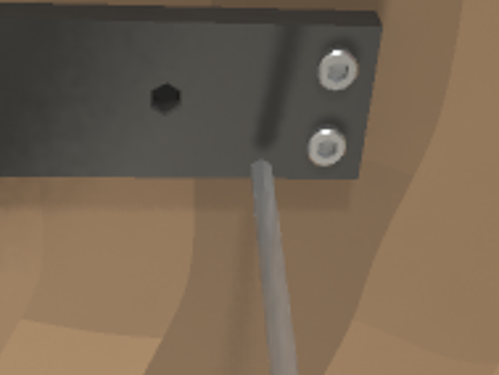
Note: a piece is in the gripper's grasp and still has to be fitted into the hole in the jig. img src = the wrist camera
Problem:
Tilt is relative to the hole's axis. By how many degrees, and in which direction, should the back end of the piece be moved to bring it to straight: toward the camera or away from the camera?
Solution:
5°, away from the camera
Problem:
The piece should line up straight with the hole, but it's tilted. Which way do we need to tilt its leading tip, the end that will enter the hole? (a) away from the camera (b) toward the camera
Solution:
b
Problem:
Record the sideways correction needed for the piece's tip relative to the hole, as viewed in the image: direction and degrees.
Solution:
Left, 4°
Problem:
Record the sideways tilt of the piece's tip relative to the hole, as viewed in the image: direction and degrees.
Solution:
Right, 4°
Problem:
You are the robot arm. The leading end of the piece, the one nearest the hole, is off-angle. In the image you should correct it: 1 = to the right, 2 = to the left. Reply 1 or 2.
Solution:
2
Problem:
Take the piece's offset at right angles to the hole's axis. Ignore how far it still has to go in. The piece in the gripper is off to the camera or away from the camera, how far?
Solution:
Away from the camera, 12.0 mm.
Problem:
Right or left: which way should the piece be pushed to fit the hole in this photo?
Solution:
It should be pushed to the left.
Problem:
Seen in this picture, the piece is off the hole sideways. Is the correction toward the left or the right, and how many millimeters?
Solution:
Toward the left, 10.2 mm
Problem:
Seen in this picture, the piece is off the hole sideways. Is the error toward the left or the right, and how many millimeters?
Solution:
Toward the right, 10.2 mm
